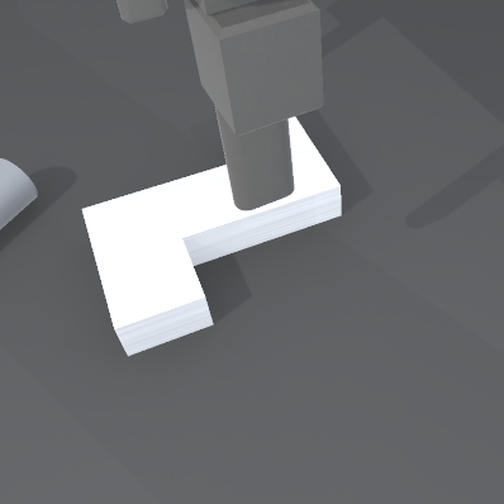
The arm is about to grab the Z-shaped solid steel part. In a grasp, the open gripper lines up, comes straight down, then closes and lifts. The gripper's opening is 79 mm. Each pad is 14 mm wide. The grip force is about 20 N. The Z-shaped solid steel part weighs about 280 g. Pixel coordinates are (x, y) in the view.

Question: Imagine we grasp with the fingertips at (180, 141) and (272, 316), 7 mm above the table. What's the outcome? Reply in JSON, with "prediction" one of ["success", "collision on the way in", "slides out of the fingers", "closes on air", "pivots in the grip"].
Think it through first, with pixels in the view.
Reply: Way in: clear.
The fingers overlap it by 6 mm from their tips.
Width at the pads: 23 mm
Once gripped, the pads press on it head-on.
Weight: about 280 g
Center of mass: (216, 212), 1 mm horizontally from the middle of where it's gripped
The pads can hold that.
Answer: {"prediction": "success"}
